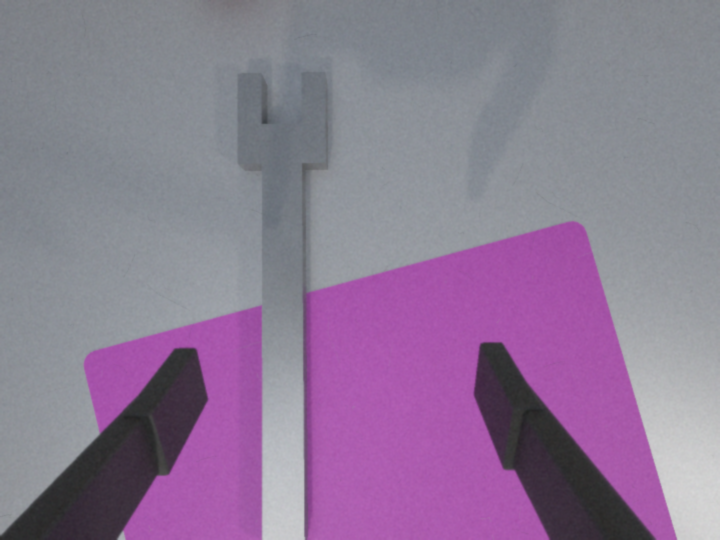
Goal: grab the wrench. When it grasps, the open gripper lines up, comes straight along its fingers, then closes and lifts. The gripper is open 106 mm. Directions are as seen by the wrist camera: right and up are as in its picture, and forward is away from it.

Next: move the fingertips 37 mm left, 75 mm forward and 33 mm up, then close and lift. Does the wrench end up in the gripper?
Yes.

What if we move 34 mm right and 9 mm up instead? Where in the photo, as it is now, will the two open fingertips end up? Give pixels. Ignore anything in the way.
(290, 351) and (563, 346)

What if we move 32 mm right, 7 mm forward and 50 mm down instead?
(289, 492) and (549, 488)

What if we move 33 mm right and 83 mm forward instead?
(314, 336) and (488, 333)

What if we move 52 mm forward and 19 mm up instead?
(245, 311) and (446, 308)

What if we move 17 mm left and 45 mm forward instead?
(206, 349) and (414, 346)

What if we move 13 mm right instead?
(237, 374) and (510, 369)

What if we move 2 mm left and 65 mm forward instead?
(247, 342) and (436, 338)

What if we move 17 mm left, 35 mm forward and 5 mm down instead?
(199, 364) and (418, 361)
